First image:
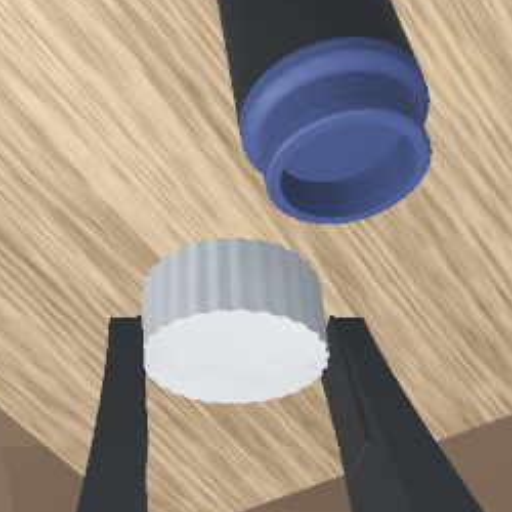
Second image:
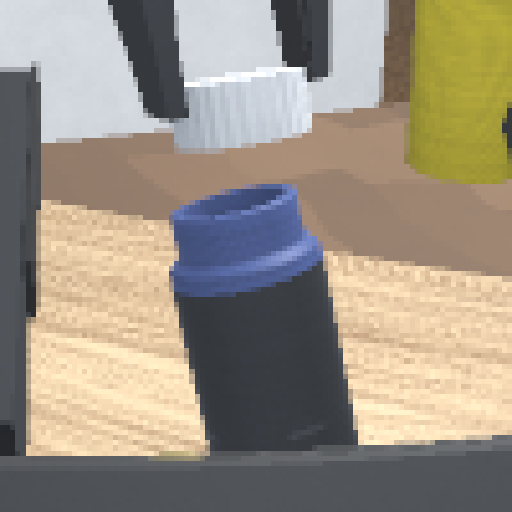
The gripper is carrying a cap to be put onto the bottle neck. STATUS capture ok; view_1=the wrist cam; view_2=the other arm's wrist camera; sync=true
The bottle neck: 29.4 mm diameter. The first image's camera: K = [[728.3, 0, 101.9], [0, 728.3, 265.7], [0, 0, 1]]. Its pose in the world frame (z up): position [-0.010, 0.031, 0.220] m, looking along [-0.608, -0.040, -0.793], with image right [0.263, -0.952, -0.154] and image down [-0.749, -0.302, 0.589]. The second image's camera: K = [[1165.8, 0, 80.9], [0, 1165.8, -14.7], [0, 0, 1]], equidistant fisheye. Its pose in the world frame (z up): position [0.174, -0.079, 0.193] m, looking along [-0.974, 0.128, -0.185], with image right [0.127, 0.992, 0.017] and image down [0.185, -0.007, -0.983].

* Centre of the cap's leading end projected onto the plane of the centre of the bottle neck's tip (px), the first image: [225, 257]
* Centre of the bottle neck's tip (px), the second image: [232, 201]
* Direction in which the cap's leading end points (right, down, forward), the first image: [0.08, -0.80, 0.60]
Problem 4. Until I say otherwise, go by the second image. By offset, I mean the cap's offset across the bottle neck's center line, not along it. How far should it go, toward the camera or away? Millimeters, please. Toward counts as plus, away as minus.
+30 mm
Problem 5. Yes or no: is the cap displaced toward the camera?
No
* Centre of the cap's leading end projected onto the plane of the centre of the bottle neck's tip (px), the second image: [252, 173]
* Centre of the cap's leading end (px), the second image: [244, 138]
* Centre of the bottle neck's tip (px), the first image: [347, 173]
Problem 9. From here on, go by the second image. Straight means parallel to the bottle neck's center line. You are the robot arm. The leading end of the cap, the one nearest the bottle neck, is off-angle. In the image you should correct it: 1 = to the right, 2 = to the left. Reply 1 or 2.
1
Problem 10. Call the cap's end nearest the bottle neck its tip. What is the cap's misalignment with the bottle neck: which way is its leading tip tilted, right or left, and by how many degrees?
Left, 4 degrees
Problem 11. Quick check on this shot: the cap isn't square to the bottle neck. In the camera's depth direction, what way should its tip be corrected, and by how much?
Away from the camera, 2°
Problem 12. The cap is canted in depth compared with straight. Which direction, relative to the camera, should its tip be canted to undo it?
Away from the camera
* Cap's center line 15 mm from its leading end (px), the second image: [235, 80]
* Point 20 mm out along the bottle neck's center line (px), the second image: [213, 117]
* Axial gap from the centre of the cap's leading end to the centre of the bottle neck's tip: 9 mm
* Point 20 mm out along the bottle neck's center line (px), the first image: [372, 259]
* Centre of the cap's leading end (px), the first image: [230, 292]
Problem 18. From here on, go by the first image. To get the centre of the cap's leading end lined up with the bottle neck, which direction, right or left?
Right
